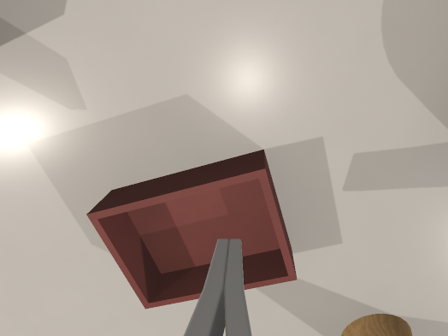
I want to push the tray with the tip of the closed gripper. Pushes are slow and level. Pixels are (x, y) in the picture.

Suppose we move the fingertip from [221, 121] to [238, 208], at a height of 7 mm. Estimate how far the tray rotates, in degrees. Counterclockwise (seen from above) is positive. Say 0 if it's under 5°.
-30
